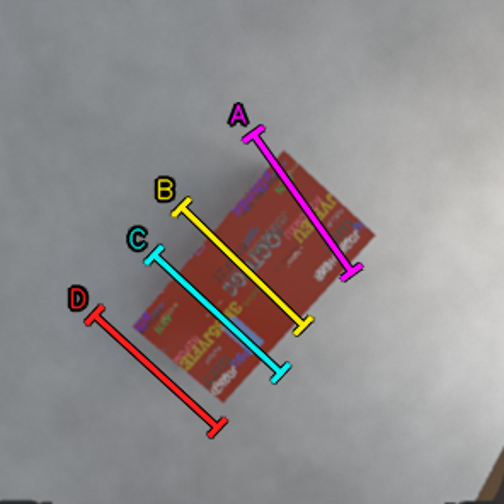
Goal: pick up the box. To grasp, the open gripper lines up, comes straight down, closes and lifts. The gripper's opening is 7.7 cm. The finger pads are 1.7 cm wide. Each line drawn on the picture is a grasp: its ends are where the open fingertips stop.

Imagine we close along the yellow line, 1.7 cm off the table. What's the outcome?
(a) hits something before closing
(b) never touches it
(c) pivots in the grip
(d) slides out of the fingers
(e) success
e
